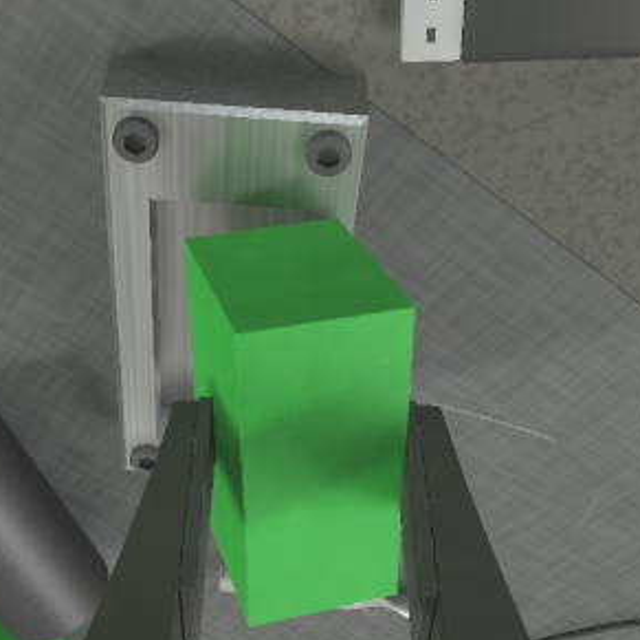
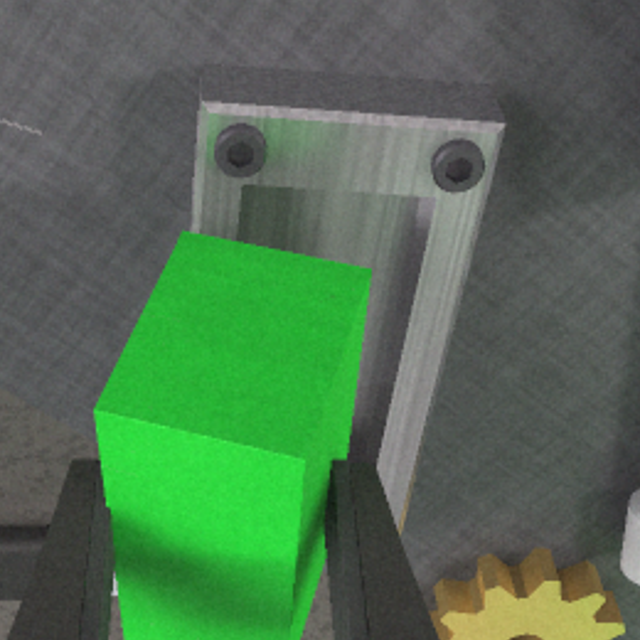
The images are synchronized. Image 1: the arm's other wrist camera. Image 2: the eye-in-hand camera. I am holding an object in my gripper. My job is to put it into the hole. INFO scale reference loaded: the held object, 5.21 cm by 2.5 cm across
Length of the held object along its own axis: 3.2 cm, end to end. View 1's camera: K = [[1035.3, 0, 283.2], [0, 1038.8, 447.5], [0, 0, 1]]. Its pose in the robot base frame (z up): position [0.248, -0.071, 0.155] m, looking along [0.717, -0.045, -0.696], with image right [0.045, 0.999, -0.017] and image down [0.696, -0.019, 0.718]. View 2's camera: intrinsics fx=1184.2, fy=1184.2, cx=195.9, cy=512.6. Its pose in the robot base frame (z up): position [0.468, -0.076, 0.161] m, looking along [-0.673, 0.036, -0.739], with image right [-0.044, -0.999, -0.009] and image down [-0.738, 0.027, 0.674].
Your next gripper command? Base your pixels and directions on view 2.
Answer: Tilt the object's tail end 19° right and 9° closer to the camera, pivoting on its leading end. Turn it 3° clockwise, as seen from its tail end. Move the object 6.8 mm right and 1.2 mm farther from the camera. Then push it straight in.
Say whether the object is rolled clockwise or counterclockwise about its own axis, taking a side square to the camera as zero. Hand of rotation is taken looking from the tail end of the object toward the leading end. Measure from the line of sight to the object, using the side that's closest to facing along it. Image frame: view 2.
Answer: counterclockwise
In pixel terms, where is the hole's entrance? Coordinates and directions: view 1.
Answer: (228, 336)
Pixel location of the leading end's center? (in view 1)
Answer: (265, 372)
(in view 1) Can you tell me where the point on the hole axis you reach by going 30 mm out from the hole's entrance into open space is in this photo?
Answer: (217, 460)
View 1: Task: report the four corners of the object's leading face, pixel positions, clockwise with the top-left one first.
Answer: (183, 237), (337, 217), (332, 481), (203, 506)
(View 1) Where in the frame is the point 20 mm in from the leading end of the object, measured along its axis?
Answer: (300, 434)
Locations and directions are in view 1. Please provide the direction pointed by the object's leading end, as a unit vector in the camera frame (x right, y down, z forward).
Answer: [-0.29, -0.54, 0.79]
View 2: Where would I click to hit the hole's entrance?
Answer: (313, 354)
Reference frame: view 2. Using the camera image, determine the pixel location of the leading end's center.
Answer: (269, 387)
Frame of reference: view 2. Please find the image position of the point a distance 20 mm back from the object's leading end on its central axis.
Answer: (229, 492)
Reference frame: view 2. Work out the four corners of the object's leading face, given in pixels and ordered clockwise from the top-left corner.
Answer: (183, 229), (372, 268), (339, 515), (191, 478)
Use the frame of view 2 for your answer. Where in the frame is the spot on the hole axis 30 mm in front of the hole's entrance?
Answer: (327, 486)
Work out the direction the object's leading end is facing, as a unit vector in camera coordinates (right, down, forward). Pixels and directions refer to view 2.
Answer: [0.31, -0.77, 0.56]
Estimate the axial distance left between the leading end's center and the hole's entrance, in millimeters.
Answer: 8.9
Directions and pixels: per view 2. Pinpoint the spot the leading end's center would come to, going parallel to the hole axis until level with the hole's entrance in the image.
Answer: (267, 352)
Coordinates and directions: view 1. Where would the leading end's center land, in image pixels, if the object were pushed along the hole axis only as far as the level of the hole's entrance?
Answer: (267, 338)
